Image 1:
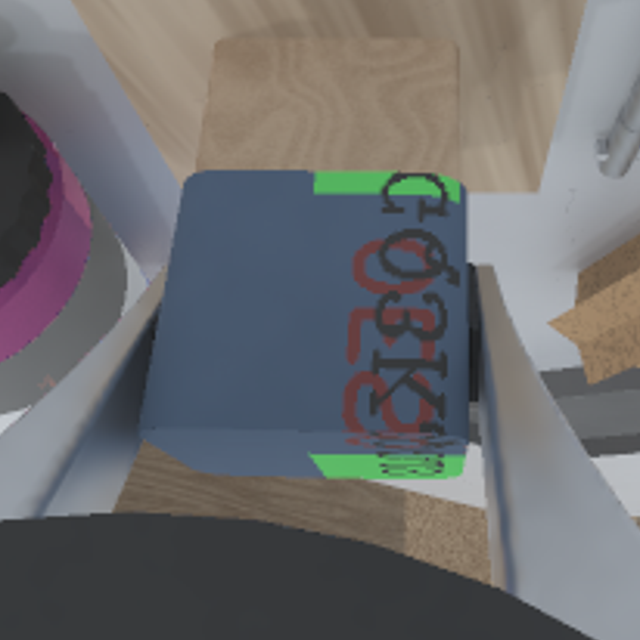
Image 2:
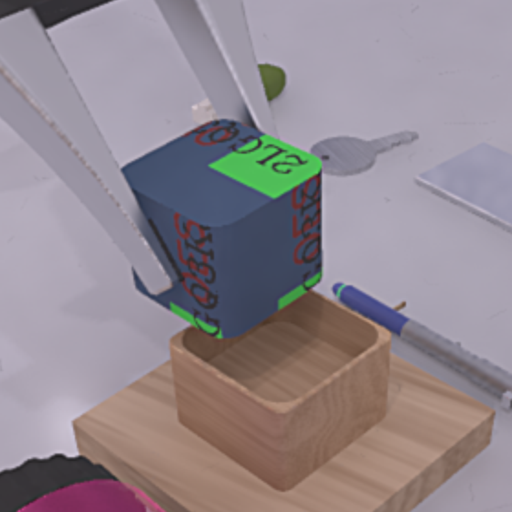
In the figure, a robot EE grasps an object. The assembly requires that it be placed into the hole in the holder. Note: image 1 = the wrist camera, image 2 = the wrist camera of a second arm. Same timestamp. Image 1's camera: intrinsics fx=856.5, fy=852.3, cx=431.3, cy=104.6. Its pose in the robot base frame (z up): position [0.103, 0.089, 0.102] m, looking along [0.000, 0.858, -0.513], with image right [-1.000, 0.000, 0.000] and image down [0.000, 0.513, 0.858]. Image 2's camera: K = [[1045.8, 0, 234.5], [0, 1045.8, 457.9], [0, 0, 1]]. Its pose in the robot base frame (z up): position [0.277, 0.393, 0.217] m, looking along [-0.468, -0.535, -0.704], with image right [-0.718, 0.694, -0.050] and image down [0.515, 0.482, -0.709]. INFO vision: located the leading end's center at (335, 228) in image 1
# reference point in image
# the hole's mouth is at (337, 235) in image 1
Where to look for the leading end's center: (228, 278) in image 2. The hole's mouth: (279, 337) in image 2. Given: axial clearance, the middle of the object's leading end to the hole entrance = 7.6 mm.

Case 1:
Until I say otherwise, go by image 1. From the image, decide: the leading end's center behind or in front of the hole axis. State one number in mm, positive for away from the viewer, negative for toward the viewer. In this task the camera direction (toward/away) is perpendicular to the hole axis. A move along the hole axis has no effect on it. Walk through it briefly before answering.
Image 1: leading end at (335, 228), hole at (337, 235)
Image 2: leading end at (228, 278), hole at (279, 337)
Let g be the gap along the axis, d the offset away from image 1's camera, and s the offset to the right in image 1
s ≈ -0.5 mm
In image 1 it looks -1.1 mm out along the axis: 0.93 g + 0.37 d = -1.1
In image 2 it looks 16.3 mm out along the axis: 0.79 g - 0.49 d + 0.38 s = 16.3
Solving: g = 7.4 mm, d = -21.7 mm
Final answer: -21.7

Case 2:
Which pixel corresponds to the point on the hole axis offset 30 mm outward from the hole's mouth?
(327, 405)

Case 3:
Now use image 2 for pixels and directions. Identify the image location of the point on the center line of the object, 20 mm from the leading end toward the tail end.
(222, 216)

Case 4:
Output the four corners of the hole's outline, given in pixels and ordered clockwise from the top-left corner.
(170, 340), (278, 273), (389, 333), (281, 410)

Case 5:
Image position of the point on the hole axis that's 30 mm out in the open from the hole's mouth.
(277, 241)

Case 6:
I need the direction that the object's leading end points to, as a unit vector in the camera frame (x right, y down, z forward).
[0.06, 0.70, 0.71]

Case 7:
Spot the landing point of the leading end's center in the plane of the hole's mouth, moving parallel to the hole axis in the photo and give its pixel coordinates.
(229, 301)

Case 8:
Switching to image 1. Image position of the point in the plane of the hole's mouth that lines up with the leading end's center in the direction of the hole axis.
(338, 184)

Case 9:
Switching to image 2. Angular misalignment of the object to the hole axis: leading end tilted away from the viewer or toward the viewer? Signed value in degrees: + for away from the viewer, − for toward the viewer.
1

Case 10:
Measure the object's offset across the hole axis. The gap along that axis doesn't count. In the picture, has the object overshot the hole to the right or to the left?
It has overshot to the left.
